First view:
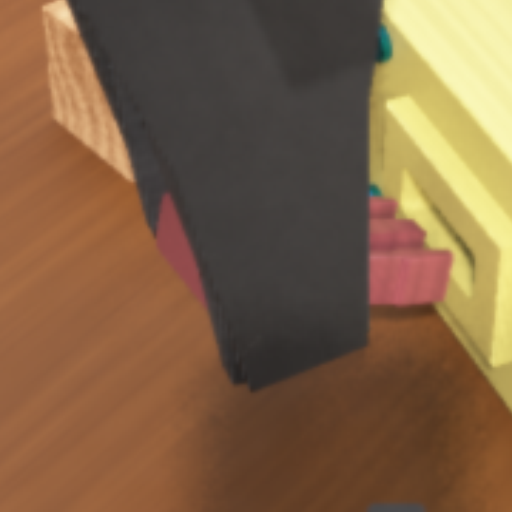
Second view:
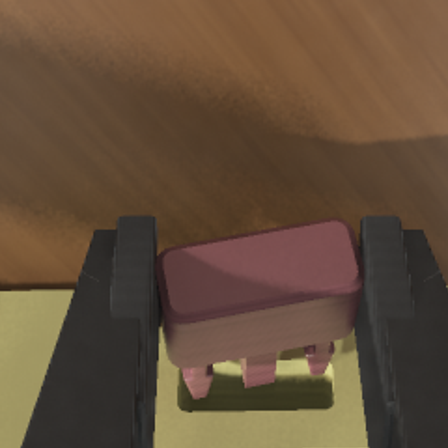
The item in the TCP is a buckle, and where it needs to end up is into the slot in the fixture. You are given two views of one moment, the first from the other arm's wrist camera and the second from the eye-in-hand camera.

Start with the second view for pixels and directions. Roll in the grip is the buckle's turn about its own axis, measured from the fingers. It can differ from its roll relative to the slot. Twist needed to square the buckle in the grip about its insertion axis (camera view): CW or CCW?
CW
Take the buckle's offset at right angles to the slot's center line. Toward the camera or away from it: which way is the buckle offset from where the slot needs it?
Away
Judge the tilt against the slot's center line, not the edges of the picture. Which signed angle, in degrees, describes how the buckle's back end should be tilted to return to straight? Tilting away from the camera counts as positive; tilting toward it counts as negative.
+15°
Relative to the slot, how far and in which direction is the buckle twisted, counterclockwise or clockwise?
It's twisted 11° counterclockwise.
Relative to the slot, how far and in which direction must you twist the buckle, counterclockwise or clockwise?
Twist it 11° clockwise.
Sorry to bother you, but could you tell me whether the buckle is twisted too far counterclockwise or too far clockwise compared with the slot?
Counterclockwise
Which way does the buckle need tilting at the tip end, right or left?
Right
